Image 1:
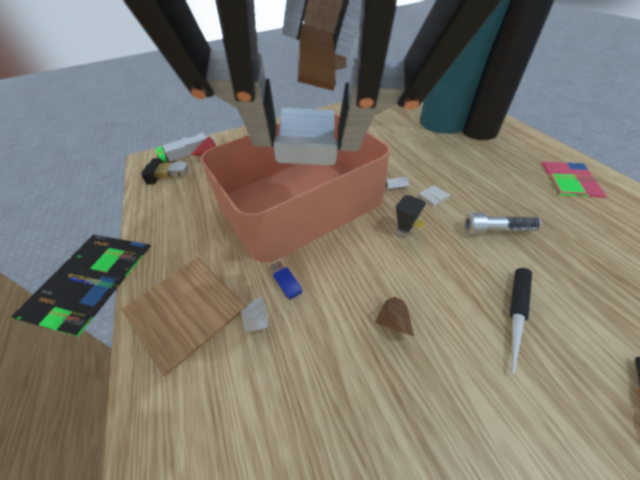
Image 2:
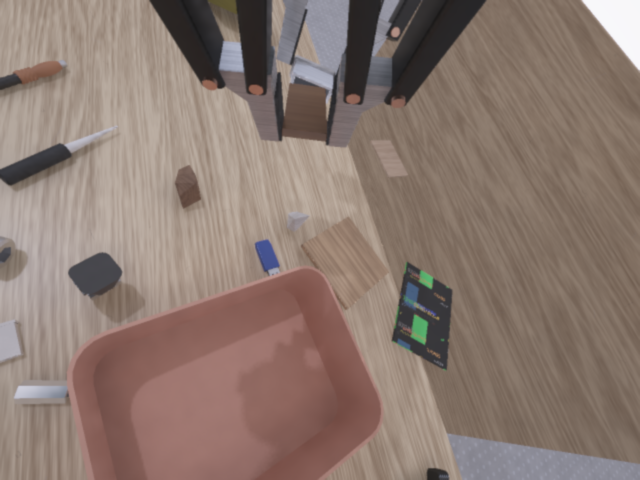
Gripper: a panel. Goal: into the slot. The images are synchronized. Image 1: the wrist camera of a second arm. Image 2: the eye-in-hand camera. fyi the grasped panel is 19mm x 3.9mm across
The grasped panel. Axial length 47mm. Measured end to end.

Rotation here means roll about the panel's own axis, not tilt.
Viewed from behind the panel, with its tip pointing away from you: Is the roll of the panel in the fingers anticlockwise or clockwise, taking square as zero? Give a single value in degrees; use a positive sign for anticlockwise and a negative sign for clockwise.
-3
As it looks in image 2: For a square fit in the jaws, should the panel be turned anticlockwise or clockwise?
Anticlockwise
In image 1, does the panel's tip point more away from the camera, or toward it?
Toward
